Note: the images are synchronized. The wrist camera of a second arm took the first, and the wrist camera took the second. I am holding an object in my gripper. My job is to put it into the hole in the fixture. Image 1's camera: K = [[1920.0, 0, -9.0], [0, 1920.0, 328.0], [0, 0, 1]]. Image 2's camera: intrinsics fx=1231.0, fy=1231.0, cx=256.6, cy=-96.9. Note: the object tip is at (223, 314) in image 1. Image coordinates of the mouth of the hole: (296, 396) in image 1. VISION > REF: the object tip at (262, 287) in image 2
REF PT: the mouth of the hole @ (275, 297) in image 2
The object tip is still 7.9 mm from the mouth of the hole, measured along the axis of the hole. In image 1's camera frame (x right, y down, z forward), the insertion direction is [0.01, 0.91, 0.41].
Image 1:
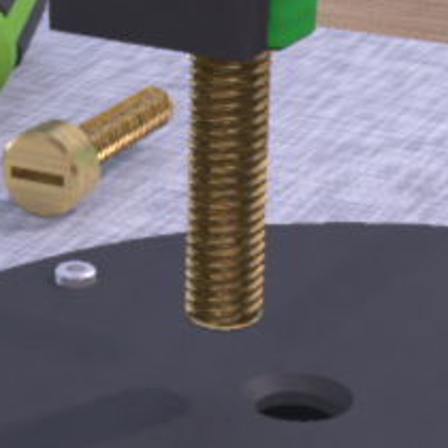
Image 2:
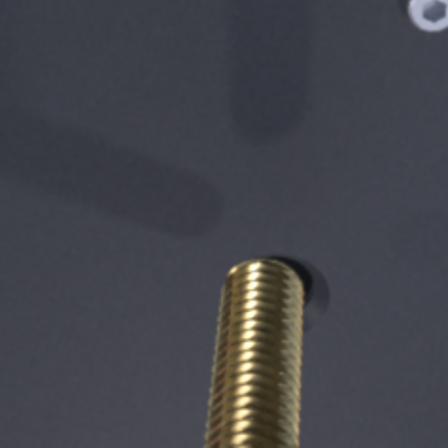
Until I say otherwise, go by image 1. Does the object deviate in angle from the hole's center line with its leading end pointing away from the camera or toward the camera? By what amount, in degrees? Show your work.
If it were straight, the object would be seen about 66° from end-on
It's seen about 62° from end-on
Its rear end leans 66 - 62 = 4° toward the camera, so its leading end points away from the camera
Answer: Away, 4°
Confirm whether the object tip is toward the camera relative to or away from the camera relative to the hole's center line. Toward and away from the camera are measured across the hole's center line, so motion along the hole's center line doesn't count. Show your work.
Image 1: leading end at (223, 314), hole at (296, 396)
Image 2: leading end at (262, 287), hole at (275, 297)
Let g be the gap along the axis, d the offset away from image 1's camera, and s the offset to the right in image 1
s ≈ -7.9 mm
In image 1 it looks 7.8 mm out along the axis: 0.9 g + 0.44 d + 0.01 s = 7.8
In image 2 it looks -1.2 mm across the axis (right is positive): 0.93 d + 0.37 s = -1.2
Solving: g = 7.8 mm, d = 1.9 mm
Answer: Away
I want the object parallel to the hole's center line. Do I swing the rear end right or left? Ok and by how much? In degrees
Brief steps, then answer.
Leading end at (223, 314)
20 mm back along its center line: (228, 133)
If it were straight, that would be at (231, 128)
The difference has a component of 2.4 px left
At about 10.31 px/mm, that's 2.4 / 10.31 = 0.2 mm
Its rear end leans asin(0.2 / 20) = 1° that way, so its leading end points right
Answer: Right, 1°
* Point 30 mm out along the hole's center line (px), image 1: (314, 116)
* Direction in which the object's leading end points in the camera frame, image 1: [0.03, 0.88, 0.48]
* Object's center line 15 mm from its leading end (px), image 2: (254, 406)
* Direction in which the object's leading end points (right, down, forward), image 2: [0.05, -0.40, 0.91]
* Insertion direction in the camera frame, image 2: [-0.02, -0.39, 0.92]
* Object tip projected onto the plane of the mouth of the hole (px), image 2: (261, 236)
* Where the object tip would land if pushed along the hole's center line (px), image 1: (220, 384)
